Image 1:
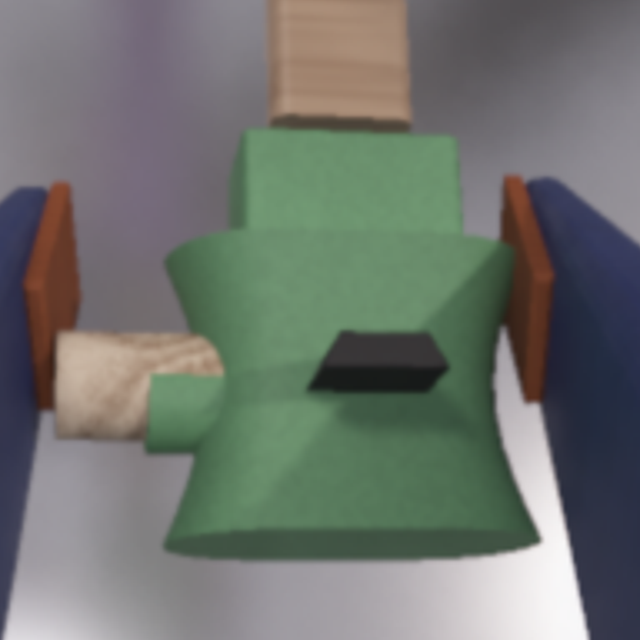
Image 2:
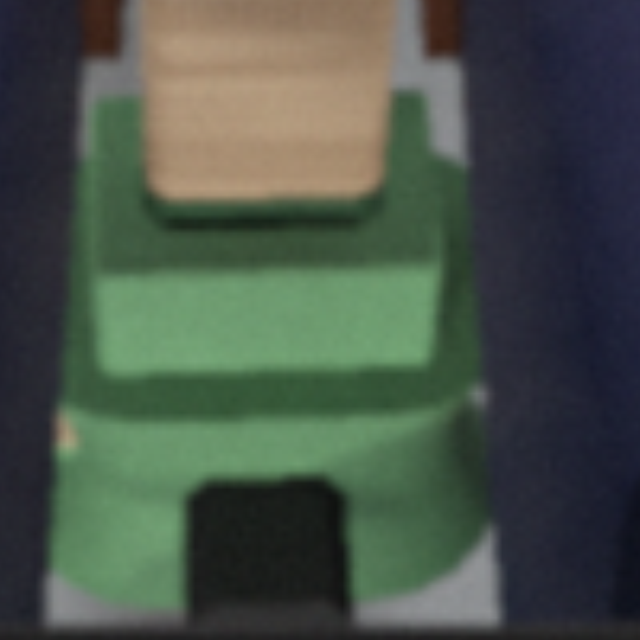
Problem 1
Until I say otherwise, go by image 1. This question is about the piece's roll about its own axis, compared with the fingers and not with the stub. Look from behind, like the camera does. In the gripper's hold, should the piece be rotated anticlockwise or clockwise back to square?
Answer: It should be rotated anticlockwise by 9 degrees.
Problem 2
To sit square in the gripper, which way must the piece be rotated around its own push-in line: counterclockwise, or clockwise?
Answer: It must be rotated counterclockwise, by 9 degrees.
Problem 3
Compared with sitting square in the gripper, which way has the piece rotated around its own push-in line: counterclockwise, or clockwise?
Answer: It has rotated clockwise, by 9 degrees.
